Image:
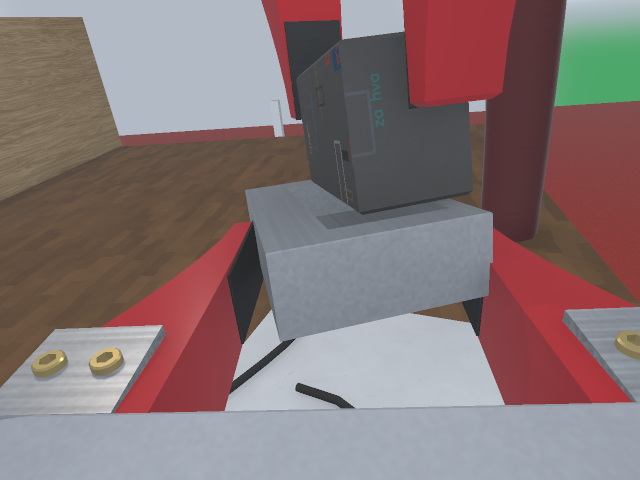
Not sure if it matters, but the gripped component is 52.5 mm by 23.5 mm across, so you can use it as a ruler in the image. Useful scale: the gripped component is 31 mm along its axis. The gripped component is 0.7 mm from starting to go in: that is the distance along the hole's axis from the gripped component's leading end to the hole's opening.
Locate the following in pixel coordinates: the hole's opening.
(350, 196)
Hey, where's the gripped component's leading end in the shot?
(374, 187)
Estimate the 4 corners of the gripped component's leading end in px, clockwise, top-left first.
(315, 183), (382, 171), (467, 194), (362, 214)
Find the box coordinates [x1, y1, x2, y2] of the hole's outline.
[286, 176, 449, 229]
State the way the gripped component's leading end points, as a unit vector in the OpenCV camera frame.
[0.15, 0.95, 0.27]
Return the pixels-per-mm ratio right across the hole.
4.1
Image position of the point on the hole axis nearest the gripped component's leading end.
(349, 193)
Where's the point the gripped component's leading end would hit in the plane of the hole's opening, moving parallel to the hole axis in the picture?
(375, 190)
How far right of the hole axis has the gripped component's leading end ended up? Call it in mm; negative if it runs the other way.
6.3
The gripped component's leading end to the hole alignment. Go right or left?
Left
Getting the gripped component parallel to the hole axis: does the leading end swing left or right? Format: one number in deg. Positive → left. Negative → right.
1
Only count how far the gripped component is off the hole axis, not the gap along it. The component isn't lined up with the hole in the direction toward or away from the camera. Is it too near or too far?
Too far
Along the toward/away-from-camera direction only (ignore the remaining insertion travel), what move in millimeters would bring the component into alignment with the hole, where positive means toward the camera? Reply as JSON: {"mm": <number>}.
{"mm": 3.5}
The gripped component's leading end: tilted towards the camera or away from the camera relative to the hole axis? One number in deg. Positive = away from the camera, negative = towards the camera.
0
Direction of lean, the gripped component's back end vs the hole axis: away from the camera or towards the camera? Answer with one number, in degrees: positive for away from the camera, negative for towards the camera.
0
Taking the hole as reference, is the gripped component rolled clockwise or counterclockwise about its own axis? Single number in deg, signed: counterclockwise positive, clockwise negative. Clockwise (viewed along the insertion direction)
-1
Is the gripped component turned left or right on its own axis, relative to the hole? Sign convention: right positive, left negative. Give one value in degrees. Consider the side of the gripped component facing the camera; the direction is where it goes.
-1
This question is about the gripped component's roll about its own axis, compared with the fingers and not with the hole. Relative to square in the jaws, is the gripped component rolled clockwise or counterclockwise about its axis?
Clockwise
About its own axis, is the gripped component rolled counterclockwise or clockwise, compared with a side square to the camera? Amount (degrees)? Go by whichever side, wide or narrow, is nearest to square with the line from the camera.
Counterclockwise, 17°
